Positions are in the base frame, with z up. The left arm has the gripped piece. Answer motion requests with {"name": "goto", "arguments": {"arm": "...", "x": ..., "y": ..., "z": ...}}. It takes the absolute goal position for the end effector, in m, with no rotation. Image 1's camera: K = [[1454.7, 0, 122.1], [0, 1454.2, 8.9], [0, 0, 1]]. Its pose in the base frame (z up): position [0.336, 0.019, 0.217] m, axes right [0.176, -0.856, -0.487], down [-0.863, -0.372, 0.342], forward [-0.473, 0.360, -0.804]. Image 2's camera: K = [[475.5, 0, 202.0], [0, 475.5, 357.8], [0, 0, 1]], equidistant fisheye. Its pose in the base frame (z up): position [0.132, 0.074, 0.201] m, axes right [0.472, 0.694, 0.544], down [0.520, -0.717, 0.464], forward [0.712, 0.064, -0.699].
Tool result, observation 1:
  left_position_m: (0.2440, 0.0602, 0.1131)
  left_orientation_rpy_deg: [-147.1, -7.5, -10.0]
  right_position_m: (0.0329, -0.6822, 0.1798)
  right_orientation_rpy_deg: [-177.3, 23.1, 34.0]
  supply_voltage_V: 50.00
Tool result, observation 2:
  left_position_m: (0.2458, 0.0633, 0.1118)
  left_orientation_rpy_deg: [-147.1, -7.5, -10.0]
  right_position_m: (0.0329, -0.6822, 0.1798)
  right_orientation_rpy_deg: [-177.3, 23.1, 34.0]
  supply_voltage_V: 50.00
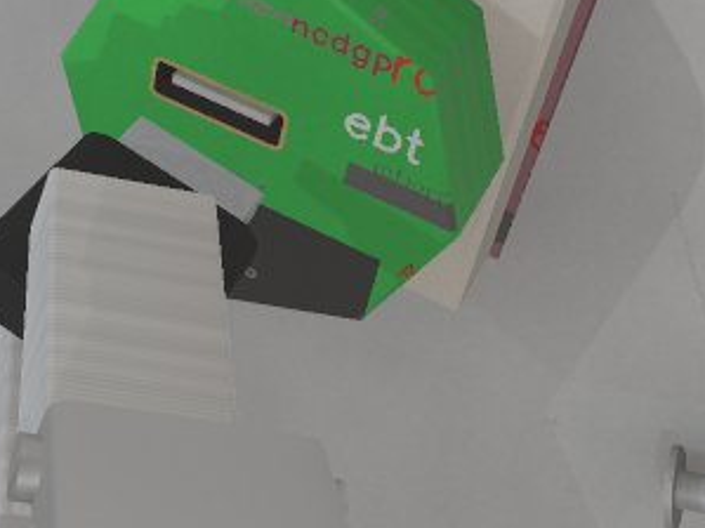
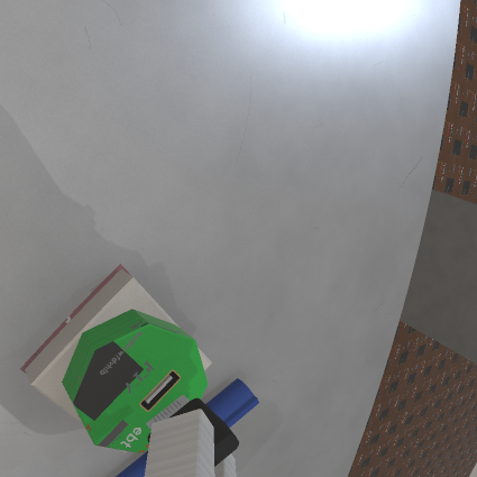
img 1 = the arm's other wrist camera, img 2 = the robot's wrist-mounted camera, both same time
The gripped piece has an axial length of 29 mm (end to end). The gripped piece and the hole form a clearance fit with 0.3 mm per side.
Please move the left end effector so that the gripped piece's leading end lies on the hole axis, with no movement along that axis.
{"name": "goto", "arguments": {"arm": "left", "x": 0.2457, "y": 0.0665, "z": 0.1118}}
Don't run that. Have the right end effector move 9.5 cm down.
{"name": "goto", "arguments": {"arm": "right", "x": 0.0329, "y": -0.6822, "z": 0.0848}}
